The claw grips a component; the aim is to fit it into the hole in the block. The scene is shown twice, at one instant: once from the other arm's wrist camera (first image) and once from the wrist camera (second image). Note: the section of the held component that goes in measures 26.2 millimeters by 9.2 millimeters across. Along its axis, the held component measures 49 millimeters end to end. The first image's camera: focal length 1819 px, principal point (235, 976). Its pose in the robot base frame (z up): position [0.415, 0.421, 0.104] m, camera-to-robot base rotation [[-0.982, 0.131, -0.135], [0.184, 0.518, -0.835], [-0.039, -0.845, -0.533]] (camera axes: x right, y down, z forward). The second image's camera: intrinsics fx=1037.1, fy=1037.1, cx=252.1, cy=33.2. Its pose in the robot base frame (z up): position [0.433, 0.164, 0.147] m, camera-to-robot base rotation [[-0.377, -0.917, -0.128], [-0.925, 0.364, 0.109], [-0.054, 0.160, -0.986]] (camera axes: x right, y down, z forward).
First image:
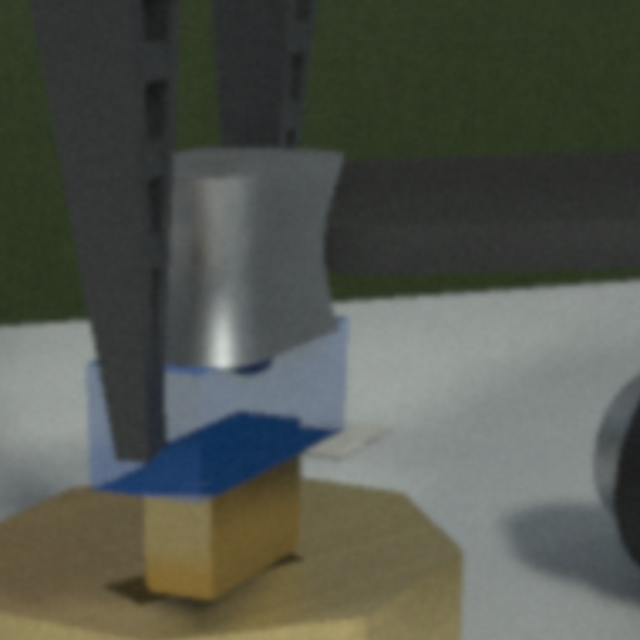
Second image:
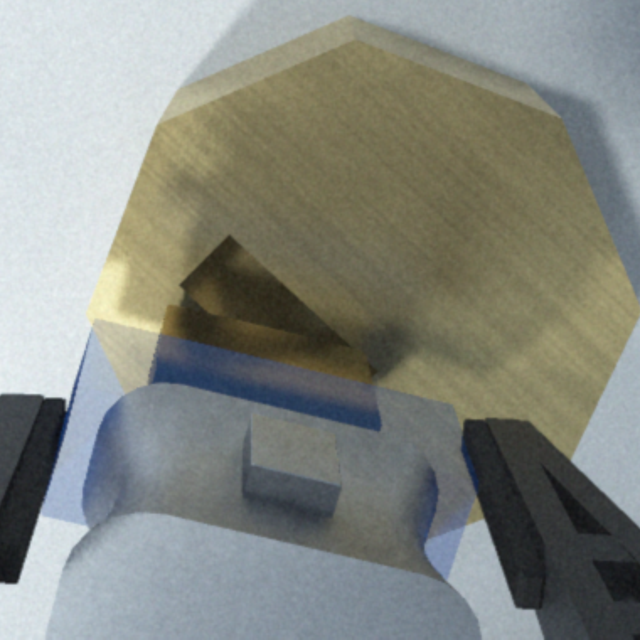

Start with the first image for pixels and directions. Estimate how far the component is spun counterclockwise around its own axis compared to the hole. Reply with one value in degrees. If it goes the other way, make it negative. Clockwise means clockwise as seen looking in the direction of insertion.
28
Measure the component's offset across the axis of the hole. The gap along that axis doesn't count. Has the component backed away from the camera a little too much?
No
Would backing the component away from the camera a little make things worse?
No
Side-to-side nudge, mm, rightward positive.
-2.7 mm
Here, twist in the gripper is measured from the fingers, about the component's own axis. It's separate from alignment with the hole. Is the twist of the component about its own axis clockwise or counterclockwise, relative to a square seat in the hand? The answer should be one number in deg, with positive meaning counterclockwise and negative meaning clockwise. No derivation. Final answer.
-11
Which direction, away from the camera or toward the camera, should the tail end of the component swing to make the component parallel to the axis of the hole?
toward
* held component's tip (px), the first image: (225, 569)
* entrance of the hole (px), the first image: (205, 572)
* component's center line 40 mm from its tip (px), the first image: (224, 243)
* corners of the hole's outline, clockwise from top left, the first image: (101, 586), (264, 541), (306, 559), (140, 606)
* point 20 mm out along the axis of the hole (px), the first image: (197, 420)
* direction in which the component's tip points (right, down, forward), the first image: [0.00, 0.87, 0.49]
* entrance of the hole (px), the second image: (278, 328)
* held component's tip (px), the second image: (257, 357)
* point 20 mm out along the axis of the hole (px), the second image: (273, 407)
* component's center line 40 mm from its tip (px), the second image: (261, 575)
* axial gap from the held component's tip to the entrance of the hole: 1.5 mm
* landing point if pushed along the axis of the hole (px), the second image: (258, 352)
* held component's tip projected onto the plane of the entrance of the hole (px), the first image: (226, 580)
